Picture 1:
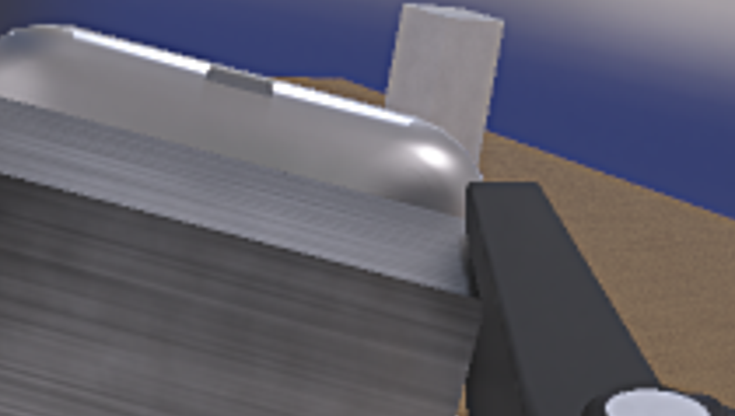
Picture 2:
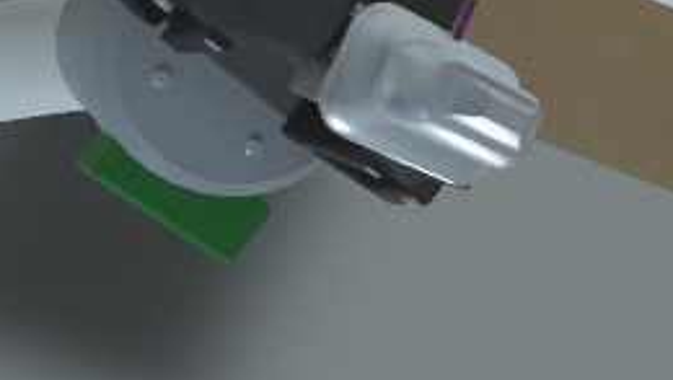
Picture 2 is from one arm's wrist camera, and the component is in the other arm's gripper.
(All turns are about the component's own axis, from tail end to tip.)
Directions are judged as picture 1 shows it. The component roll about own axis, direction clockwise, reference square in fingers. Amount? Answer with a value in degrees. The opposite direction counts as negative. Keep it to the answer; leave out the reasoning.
15
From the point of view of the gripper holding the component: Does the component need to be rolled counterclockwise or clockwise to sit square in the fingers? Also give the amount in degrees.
counterclockwise, 15°
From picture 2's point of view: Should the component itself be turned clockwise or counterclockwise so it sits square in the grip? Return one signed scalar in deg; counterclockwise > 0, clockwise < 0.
-15
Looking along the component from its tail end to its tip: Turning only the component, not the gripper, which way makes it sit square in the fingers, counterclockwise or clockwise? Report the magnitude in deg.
counterclockwise, 15°
